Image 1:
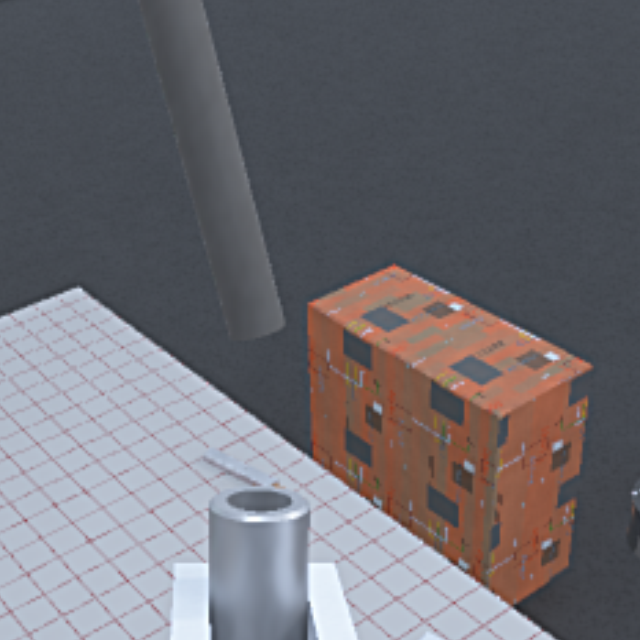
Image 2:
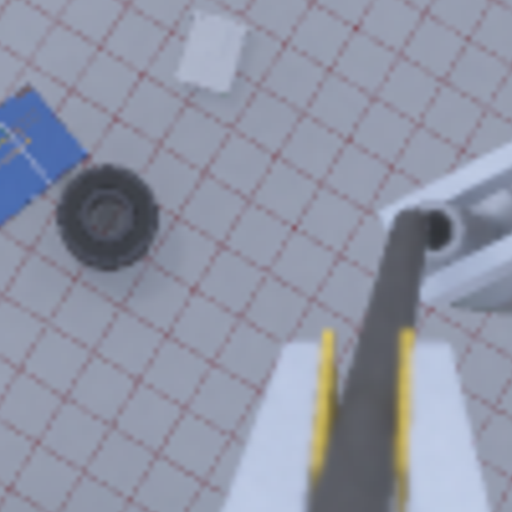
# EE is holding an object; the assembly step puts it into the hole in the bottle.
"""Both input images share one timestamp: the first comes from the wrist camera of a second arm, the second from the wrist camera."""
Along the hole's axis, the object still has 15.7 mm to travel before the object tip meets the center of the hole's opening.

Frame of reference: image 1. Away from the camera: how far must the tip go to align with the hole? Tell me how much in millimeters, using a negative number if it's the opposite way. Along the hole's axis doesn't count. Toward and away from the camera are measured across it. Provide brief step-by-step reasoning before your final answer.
Tip at (257, 330), hole at (259, 500)
Gap along the axis ≈ 15.7 mm
Pushed straight in, it lands at (255, 499)
Its miss has a component of 1.1 px farther from the camera
Scale that way ≈ 3.64 px/mm
Offset = 1.1 / 3.64 = 0.3 mm
=> -0.3
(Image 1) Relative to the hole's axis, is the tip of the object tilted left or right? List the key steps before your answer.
Tip at (257, 330)
20 mm back along its center line: (198, 107)
If it were straight, that would be at (259, 98)
The difference has a component of 60.4 px left
At about 11.86 px/mm, that's 60.4 / 11.86 = 5.1 mm
Its back end leans asin(5.1 / 20) = 15° that way, so its tip points right
=> right
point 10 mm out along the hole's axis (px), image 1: (260, 393)
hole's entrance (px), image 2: (434, 230)
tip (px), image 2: (410, 225)
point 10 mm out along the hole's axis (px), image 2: (420, 225)
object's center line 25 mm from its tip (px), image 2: (404, 253)
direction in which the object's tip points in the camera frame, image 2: [0.00, -0.03, 1.00]
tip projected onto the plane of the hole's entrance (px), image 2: (433, 233)
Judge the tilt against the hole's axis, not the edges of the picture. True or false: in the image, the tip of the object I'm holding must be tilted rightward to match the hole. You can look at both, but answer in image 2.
True
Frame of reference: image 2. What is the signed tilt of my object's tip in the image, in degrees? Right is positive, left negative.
-10°
